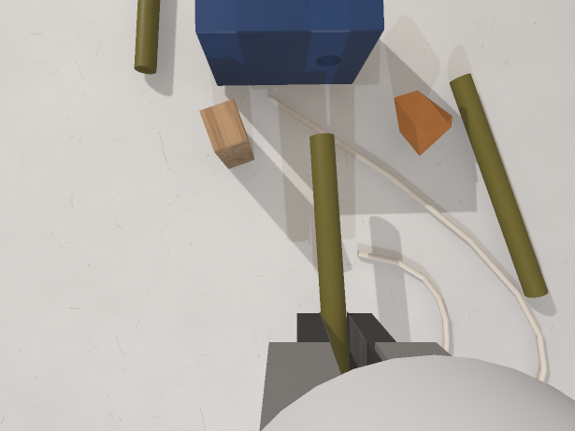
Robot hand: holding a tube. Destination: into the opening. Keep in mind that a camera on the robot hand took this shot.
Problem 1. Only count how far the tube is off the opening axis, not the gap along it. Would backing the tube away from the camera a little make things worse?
No
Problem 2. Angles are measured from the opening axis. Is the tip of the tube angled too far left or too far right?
Too far left
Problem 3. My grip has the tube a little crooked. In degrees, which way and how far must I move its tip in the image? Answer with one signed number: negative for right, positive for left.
-2°
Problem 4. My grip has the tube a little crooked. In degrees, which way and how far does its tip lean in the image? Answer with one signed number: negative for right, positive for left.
2°
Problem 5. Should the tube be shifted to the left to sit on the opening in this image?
No
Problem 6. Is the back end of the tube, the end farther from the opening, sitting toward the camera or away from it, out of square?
Toward the camera
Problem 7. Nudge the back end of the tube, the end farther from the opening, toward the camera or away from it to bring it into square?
Away from it
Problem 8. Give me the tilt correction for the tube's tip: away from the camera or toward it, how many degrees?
Toward the camera, 2°
